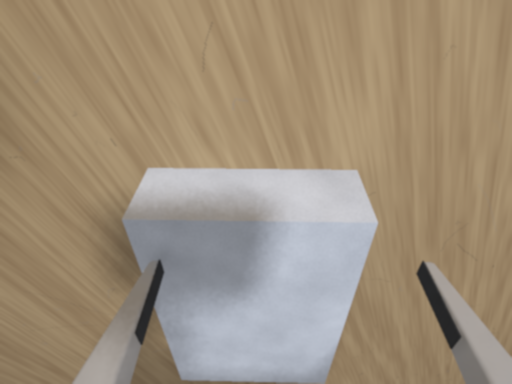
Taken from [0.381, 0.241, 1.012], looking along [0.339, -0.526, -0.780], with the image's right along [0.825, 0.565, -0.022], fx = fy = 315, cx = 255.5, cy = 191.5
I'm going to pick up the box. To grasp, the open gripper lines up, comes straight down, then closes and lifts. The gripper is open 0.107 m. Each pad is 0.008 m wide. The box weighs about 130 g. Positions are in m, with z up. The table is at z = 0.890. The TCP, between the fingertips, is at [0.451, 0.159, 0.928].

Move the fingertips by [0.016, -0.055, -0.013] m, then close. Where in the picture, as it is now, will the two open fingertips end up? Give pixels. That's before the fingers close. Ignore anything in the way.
[153, 307] and [345, 309]

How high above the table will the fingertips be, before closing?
0.026 m

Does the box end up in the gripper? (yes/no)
yes

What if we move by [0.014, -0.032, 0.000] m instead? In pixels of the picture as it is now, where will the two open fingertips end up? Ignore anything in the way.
[162, 309] and [382, 312]

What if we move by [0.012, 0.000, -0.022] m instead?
[196, 238] and [417, 239]

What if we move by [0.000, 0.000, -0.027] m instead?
[176, 221] and [397, 221]

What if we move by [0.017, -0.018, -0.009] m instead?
[182, 283] and [402, 284]
